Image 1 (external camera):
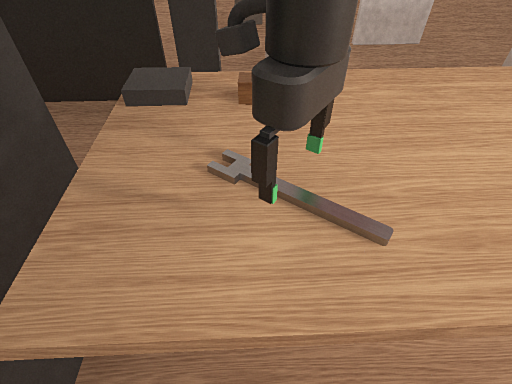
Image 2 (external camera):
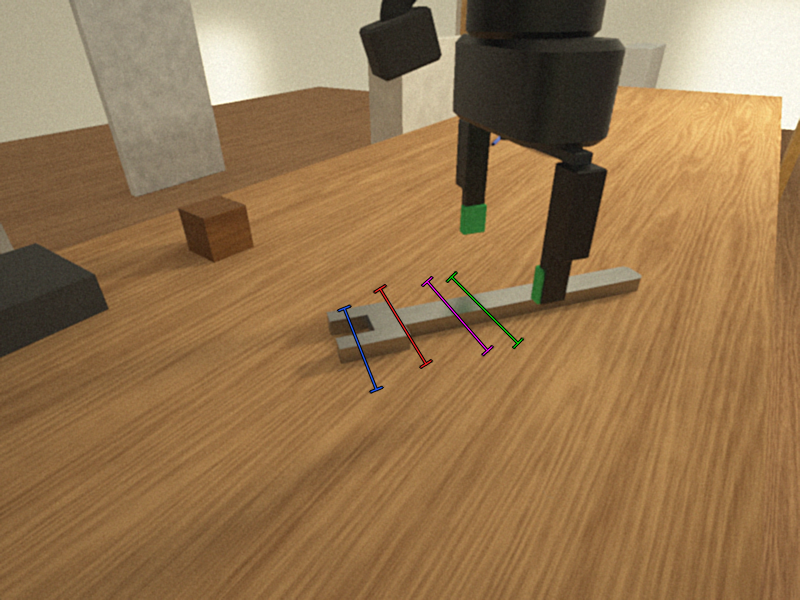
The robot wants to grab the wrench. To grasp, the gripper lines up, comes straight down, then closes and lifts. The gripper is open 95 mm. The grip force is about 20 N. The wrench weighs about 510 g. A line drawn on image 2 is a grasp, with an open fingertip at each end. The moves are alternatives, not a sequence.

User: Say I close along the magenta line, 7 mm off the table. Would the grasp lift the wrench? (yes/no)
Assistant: yes

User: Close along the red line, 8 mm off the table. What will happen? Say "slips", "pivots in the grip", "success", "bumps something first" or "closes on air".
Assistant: pivots in the grip

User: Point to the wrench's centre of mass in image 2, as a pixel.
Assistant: (483, 307)
